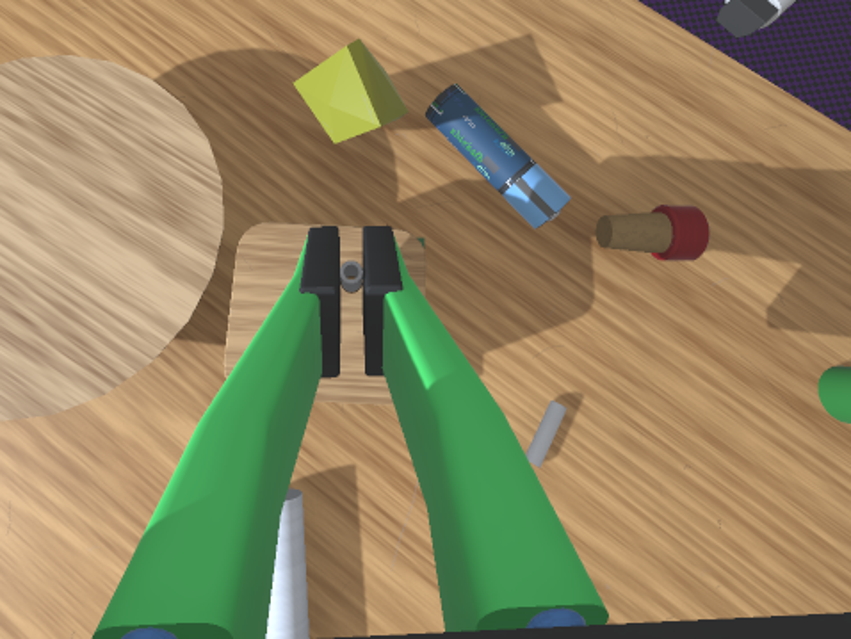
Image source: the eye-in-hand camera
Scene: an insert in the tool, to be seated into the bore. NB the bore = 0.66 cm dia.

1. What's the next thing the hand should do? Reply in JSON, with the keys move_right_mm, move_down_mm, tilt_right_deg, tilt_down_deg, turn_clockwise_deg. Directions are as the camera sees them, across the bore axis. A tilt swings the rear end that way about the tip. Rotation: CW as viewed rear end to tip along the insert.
{"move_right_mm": 0.0, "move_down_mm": 0.0, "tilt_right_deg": 0, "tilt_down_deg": 0, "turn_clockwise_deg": 0}
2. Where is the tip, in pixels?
(351, 281)
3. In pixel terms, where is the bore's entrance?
(351, 282)
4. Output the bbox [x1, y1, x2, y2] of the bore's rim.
[340, 271, 362, 293]
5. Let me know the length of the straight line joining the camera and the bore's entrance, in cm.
14.9 cm
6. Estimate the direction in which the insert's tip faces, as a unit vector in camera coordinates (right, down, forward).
[-0.03, 0.23, 0.97]
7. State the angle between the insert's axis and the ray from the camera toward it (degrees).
6
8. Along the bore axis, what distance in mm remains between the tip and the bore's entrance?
Hard to tell from nearly end-on: about 0 to 10 mm. A look from the side would help.
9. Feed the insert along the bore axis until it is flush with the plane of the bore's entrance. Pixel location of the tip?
(351, 282)
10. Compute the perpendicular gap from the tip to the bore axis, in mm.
0.0
